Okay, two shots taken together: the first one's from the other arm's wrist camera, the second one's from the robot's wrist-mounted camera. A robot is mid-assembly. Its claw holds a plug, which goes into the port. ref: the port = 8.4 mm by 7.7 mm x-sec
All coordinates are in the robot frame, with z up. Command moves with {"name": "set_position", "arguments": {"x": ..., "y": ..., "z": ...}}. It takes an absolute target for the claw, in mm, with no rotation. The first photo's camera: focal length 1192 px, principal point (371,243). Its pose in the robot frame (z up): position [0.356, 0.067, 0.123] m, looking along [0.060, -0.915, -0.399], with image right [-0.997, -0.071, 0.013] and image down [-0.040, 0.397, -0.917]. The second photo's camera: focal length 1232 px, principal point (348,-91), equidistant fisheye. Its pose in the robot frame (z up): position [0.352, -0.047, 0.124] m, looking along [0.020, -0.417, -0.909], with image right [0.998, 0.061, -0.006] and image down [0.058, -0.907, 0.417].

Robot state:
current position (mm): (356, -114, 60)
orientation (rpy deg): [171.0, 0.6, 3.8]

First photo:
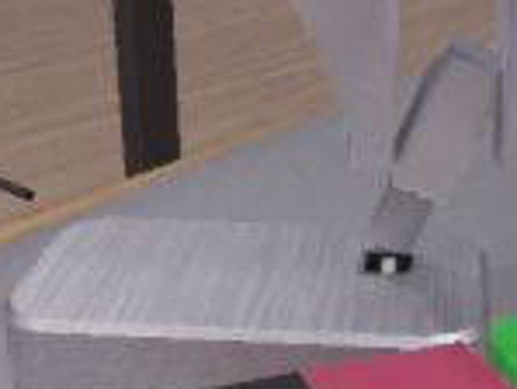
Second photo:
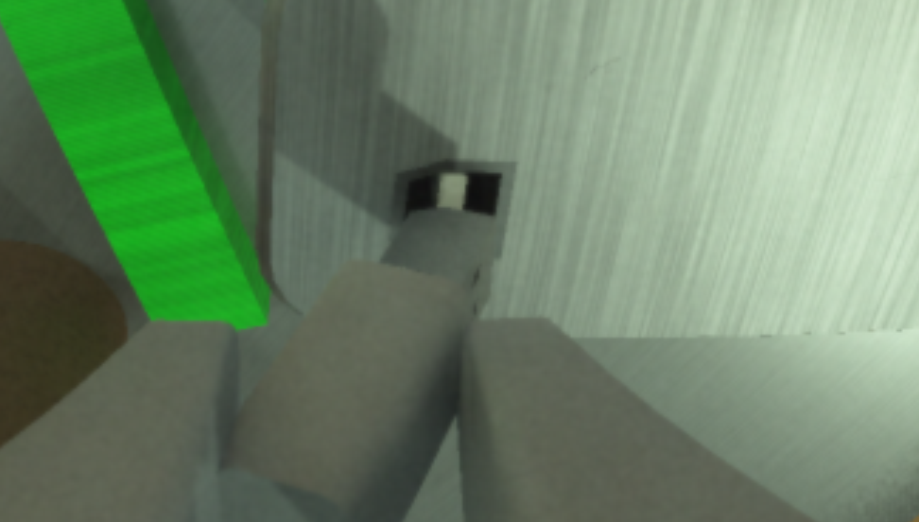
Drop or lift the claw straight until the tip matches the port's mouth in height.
{"name": "set_position", "arguments": {"x": 356, "y": -114, "z": 56}}
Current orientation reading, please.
[171.0, 0.6, 3.8]
